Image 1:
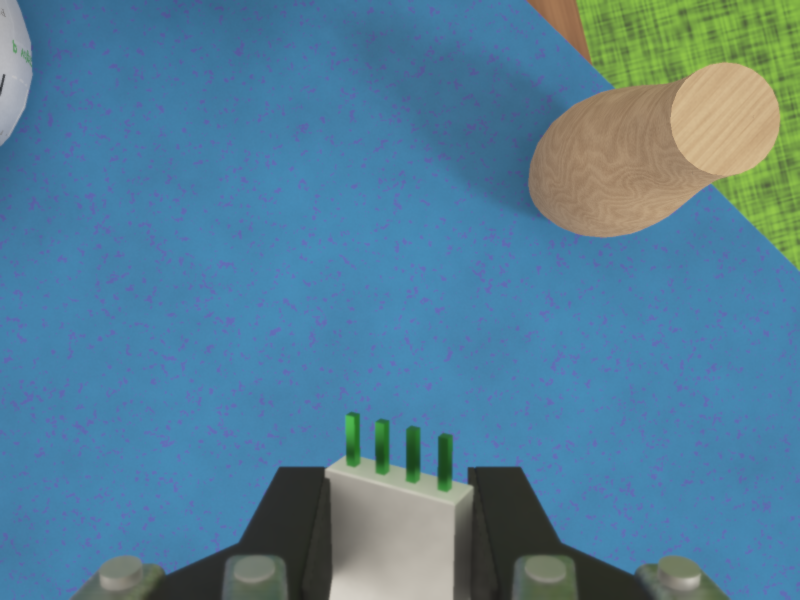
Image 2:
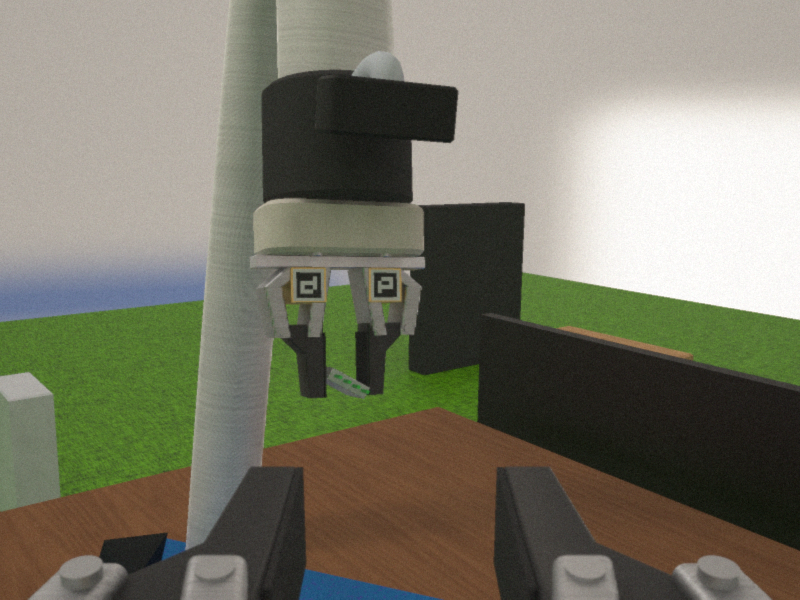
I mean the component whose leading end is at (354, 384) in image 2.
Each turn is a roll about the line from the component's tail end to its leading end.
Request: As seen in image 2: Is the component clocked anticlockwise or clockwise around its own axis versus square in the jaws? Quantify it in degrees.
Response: Clockwise, 30°
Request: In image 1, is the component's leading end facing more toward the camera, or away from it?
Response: Toward
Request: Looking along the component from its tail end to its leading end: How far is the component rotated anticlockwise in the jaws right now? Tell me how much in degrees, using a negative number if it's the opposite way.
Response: 30
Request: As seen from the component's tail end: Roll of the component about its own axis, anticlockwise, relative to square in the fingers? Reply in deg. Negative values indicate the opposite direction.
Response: 30
